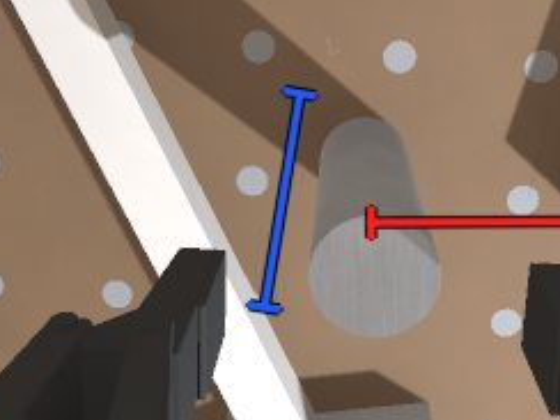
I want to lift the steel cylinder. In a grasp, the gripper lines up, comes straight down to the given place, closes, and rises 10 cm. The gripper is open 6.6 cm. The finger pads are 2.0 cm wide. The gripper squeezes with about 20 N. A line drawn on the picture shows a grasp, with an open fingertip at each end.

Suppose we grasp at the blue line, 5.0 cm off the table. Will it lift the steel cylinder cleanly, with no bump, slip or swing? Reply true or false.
false
